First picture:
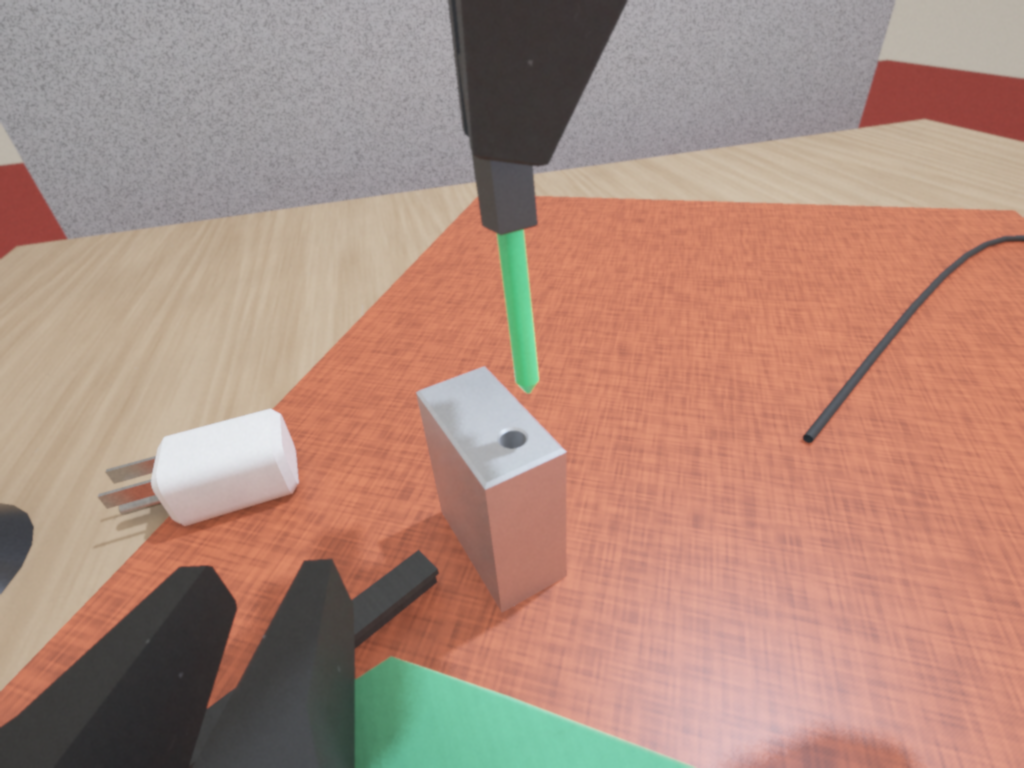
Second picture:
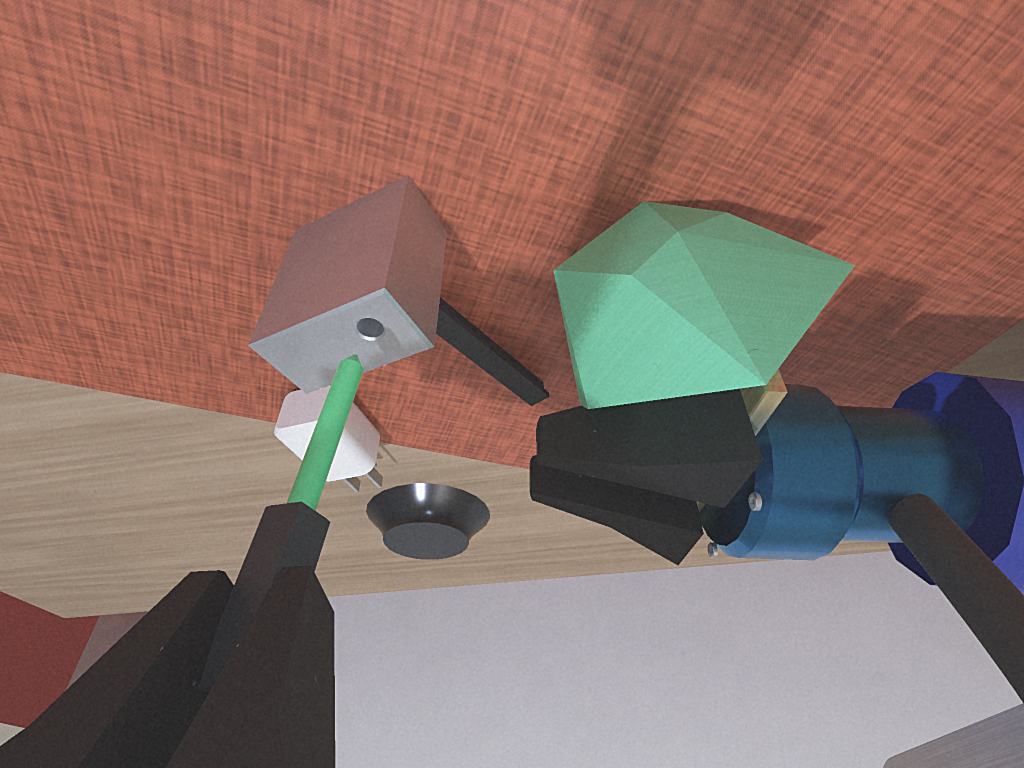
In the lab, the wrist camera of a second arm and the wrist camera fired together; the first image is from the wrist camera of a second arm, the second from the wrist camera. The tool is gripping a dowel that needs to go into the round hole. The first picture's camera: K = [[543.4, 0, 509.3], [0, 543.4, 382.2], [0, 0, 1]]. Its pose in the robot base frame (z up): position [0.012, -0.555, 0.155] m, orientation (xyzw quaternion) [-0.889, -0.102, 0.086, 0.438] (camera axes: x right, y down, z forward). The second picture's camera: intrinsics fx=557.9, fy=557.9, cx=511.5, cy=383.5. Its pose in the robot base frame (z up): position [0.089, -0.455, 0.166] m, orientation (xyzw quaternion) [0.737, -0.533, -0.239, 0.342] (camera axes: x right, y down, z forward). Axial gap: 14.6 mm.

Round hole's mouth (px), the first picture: (512, 437)
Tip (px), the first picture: (528, 392)
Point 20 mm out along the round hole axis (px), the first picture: (507, 377)
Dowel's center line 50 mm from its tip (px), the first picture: (504, 185)
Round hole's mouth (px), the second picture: (369, 329)
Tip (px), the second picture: (355, 356)
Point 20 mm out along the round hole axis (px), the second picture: (357, 386)
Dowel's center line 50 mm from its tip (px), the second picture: (284, 553)
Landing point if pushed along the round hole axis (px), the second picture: (364, 315)
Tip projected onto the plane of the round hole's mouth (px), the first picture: (530, 435)

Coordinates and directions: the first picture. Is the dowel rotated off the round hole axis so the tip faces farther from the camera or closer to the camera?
Closer

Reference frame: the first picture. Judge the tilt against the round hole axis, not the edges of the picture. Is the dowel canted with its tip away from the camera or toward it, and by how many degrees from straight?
Tip toward the camera, 6°

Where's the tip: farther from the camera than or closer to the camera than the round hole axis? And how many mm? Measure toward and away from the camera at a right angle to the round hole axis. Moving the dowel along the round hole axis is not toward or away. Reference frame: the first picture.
Farther, 0.6 mm

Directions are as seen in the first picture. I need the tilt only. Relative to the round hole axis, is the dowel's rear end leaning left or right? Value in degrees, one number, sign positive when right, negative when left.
-3

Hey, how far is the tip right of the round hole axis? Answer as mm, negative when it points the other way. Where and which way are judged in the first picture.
4.9

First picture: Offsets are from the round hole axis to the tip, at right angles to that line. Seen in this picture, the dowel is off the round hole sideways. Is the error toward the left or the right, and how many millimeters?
Toward the right, 4.9 mm

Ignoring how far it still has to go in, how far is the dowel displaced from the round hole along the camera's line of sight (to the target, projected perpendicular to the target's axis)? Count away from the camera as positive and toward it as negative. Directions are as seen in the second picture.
-4.5 mm

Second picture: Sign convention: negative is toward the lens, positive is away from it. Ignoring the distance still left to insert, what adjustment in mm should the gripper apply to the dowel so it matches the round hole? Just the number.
4.5
